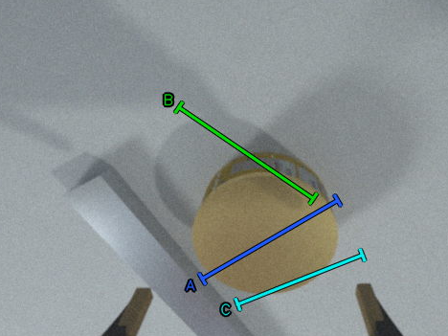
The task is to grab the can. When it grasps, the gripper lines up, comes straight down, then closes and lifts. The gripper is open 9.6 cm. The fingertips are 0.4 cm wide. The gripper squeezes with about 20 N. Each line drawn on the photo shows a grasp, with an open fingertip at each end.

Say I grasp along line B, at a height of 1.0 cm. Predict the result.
A finger hits the can on the way in.
